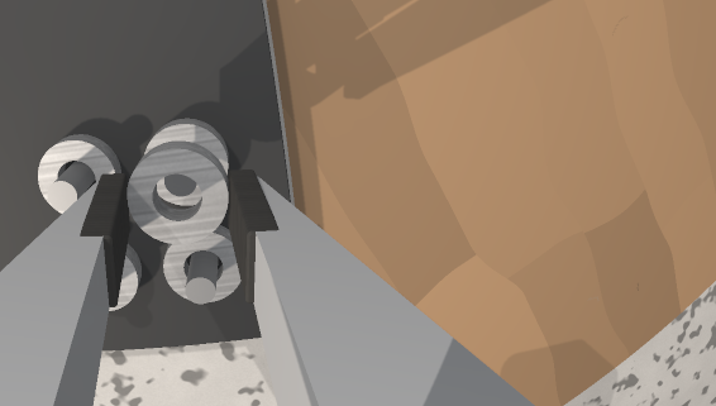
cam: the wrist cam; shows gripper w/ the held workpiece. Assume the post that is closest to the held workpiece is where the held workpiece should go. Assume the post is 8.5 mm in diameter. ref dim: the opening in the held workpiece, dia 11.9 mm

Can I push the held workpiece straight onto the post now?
Yes. It's lined up and straight, so guide it straight on.

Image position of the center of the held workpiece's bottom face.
(180, 187)

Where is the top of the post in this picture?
(180, 181)

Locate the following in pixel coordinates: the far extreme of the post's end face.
(176, 195)

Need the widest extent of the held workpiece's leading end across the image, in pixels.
96 px

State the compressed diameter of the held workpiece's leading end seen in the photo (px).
90 px

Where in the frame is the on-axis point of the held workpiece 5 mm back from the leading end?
(178, 193)

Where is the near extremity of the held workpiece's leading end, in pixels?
(193, 142)

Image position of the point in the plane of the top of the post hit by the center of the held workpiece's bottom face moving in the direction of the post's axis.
(182, 181)

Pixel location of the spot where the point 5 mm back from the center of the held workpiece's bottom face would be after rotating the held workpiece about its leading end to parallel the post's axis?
(178, 193)

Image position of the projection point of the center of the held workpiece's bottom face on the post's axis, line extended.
(178, 187)

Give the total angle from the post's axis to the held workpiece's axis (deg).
0°
